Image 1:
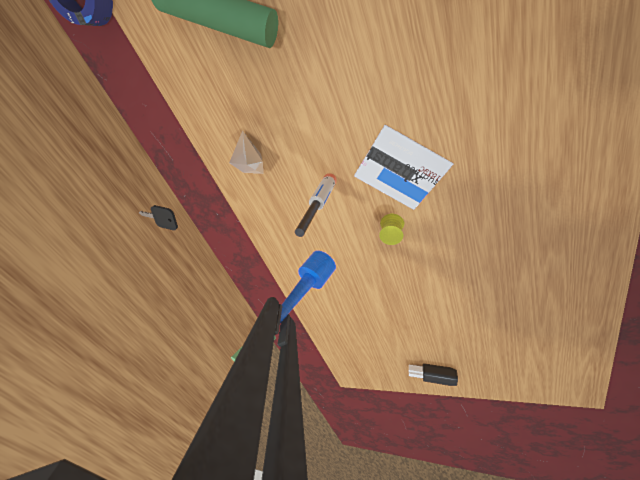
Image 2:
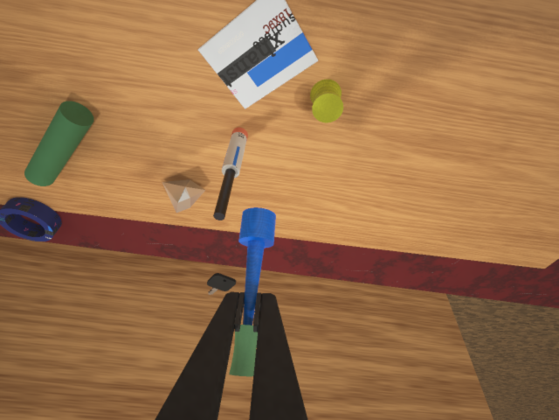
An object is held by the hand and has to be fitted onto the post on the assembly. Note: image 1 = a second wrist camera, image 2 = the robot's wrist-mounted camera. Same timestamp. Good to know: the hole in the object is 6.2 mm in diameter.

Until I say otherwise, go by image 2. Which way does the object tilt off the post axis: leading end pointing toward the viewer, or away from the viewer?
toward
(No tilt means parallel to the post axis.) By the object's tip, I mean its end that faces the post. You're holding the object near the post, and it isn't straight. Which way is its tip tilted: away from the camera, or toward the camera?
toward
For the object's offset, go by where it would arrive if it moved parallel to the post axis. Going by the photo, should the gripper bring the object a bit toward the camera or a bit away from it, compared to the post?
A bit away from the camera, 10 mm.
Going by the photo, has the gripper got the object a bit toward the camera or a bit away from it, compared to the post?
A bit toward the camera, 10 mm.
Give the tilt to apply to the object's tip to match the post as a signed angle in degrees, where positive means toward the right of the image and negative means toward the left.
+3°
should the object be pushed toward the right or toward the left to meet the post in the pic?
toward the left
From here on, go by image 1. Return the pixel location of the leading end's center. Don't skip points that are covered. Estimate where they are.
(324, 261)
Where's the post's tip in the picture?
(299, 232)
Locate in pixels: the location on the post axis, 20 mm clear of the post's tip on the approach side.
(286, 254)
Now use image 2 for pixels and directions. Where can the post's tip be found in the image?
(219, 216)
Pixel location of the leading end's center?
(259, 214)
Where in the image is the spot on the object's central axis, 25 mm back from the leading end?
(253, 266)
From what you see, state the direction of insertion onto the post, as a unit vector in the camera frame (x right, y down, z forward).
[0.04, -0.72, 0.70]
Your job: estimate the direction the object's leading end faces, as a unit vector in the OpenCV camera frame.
[0.06, -0.91, 0.41]
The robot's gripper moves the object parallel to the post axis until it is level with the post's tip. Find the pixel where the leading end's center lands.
(259, 210)
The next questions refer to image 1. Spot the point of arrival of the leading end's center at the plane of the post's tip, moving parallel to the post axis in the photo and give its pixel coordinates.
(325, 257)
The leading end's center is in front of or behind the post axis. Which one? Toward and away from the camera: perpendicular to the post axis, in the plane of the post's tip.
behind
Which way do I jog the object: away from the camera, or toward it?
toward
